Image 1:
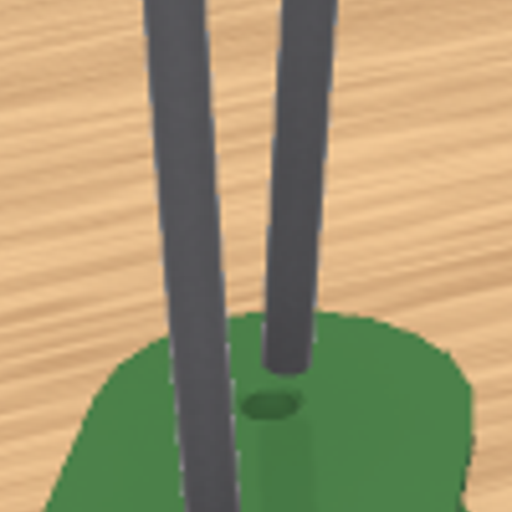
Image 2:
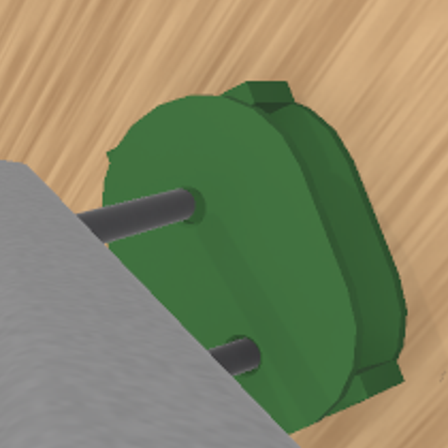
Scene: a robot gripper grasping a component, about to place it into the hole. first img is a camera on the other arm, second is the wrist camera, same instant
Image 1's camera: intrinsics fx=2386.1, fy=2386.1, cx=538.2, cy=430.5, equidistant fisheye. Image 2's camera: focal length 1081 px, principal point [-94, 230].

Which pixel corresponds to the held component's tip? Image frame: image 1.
[286, 363]
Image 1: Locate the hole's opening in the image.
[269, 401]
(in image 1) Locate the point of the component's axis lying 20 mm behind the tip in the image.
[299, 148]
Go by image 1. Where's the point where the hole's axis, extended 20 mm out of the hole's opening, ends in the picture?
[255, 176]
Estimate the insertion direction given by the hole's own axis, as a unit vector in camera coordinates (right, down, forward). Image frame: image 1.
[-0.01, 0.83, 0.56]
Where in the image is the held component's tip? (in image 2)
[181, 204]
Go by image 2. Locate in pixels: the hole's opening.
[187, 207]
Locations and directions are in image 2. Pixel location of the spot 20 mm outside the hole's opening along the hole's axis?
[96, 220]
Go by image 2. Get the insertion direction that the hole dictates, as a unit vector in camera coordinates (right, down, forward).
[0.72, -0.09, 0.68]
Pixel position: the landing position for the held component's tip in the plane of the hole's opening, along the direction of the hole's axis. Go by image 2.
[196, 202]
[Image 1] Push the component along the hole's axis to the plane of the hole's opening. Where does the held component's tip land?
[288, 401]
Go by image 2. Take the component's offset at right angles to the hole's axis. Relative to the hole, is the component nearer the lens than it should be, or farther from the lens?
Nearer
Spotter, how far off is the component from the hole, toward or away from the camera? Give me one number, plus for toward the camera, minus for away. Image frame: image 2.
+1 mm
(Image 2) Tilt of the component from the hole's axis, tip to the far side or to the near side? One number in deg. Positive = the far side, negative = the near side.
+7
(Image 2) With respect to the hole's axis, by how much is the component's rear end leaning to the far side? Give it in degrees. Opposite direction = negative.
-7
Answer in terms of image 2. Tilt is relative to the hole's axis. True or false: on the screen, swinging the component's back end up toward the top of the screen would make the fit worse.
False
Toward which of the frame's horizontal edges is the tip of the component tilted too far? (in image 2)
Toward the top edge
